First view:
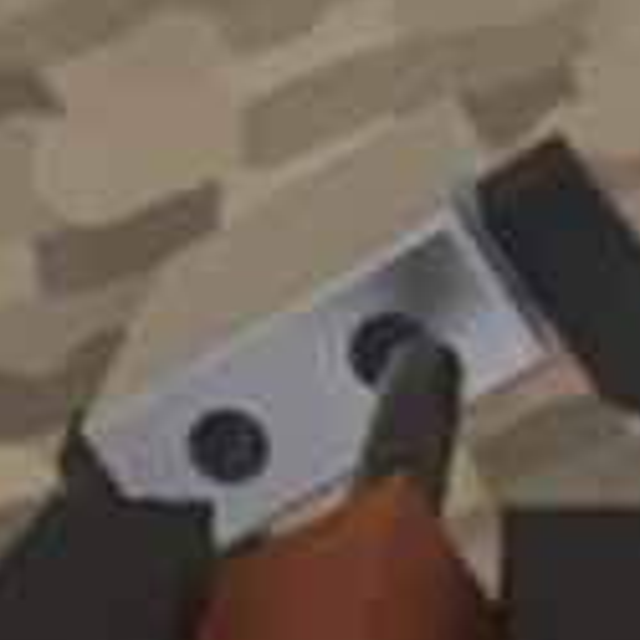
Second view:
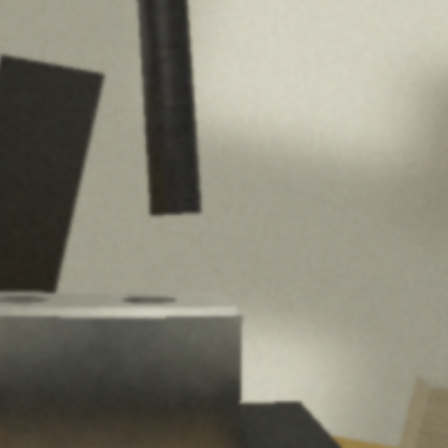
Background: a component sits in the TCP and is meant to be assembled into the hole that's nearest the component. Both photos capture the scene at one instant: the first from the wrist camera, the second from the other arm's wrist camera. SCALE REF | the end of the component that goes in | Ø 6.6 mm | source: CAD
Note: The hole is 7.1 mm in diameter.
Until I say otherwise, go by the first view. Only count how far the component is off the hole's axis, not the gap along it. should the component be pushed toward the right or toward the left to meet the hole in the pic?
toward the left
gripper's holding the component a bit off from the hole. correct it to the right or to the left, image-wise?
to the left
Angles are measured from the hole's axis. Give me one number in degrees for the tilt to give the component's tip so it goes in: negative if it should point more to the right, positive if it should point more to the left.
+4°
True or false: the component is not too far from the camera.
True
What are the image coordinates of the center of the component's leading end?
(425, 377)
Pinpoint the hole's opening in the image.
(389, 353)
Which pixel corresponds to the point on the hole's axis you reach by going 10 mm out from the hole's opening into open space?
(386, 392)
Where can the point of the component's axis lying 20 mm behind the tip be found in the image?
(403, 469)
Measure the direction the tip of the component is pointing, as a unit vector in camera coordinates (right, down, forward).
[0.08, -0.05, 1.00]
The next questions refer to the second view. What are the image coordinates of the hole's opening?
(148, 299)
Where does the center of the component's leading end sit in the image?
(176, 214)
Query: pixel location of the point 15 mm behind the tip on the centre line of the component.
(168, 96)
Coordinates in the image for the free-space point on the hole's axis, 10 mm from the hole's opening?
(148, 221)
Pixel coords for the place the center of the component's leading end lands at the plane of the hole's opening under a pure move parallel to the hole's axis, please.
(175, 300)
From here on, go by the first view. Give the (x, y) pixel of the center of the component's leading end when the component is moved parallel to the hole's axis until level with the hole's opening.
(426, 335)
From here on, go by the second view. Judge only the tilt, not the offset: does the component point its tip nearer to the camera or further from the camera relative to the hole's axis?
nearer
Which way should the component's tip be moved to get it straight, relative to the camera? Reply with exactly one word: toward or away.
away
